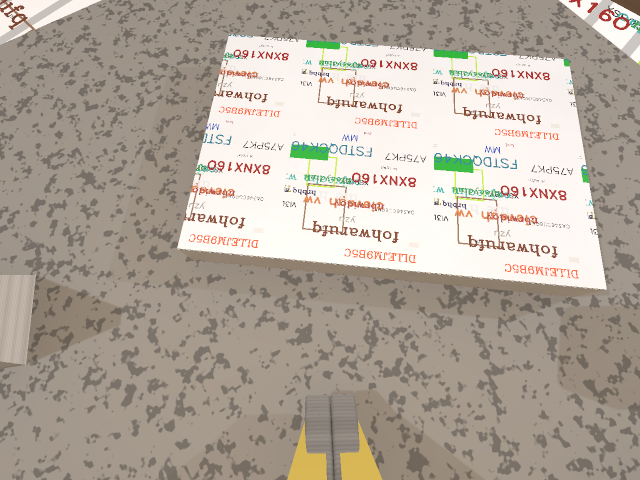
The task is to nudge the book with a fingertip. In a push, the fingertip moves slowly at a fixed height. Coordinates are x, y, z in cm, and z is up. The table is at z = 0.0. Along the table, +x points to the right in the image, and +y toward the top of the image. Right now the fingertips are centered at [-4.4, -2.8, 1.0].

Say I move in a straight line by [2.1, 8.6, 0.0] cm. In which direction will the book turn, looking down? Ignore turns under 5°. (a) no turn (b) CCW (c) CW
a
